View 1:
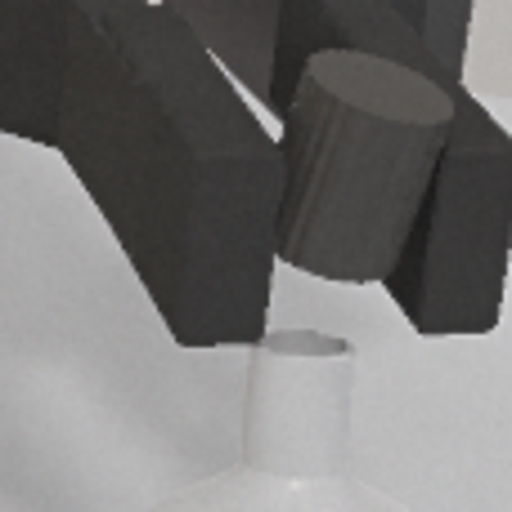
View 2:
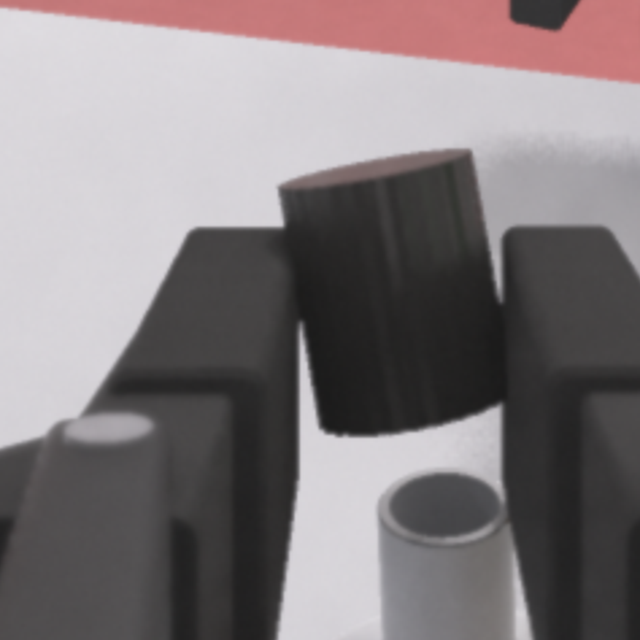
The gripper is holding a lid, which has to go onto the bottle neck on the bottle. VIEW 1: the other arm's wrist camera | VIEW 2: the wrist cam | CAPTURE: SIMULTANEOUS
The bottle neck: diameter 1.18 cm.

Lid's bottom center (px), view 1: [322, 244]
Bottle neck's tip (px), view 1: [304, 344]
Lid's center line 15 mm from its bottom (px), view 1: [366, 126]
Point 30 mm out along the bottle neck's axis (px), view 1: [327, 76]
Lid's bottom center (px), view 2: [417, 406]
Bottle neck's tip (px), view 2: [444, 504]
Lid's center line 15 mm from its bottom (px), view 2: [385, 226]
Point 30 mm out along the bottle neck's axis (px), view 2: [434, 178]
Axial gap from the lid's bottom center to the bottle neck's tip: 11 mm
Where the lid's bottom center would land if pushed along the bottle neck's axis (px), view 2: [421, 522]
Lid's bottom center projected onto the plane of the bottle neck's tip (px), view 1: [314, 338]

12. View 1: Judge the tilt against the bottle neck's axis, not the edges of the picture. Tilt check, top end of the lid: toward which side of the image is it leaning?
Right

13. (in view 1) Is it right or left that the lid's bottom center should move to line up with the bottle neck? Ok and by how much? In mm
Left, 1 mm

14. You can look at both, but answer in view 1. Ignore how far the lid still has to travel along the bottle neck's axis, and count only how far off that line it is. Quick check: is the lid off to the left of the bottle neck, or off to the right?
It's off to the right.

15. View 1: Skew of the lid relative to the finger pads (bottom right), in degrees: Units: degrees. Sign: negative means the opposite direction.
-10

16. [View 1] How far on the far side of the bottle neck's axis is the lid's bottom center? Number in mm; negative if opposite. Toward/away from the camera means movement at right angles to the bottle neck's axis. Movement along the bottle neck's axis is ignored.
3

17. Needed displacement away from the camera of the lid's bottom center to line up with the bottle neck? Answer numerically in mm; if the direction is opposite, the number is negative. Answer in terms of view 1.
-3

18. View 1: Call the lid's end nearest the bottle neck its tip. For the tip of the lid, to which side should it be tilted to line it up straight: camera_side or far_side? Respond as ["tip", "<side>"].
["tip", "camera_side"]

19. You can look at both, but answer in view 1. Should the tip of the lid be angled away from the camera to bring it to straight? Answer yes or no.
no

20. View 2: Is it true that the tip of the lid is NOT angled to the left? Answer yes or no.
yes

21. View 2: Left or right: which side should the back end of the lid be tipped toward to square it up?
Right
